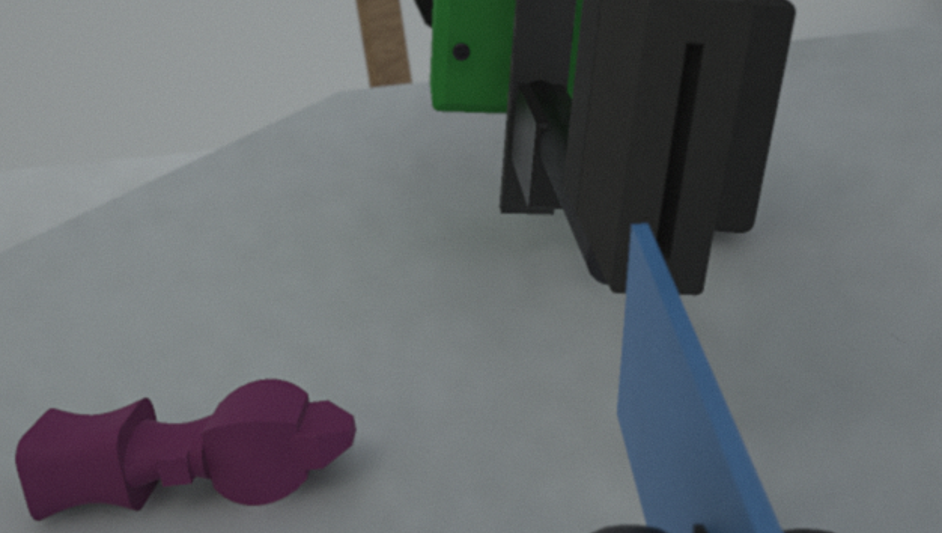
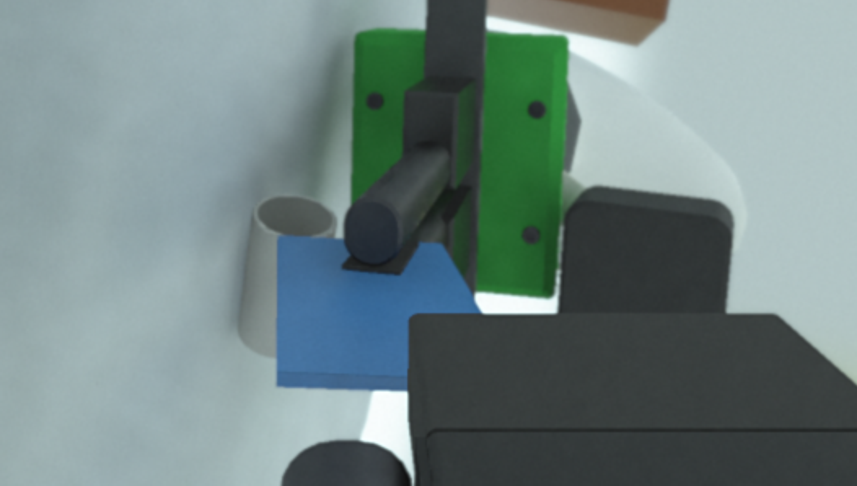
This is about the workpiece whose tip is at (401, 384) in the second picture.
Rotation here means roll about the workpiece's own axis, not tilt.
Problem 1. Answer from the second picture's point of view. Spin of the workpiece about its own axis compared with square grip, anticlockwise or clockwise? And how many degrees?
clockwise, 3 degrees
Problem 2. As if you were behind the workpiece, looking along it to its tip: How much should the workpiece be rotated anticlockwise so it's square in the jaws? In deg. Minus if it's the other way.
-3
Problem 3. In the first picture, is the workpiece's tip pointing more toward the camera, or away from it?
away
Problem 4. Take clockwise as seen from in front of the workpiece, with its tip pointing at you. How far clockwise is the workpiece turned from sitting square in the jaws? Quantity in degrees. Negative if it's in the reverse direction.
3
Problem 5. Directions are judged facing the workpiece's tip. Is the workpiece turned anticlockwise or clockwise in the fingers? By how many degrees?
clockwise, 3 degrees
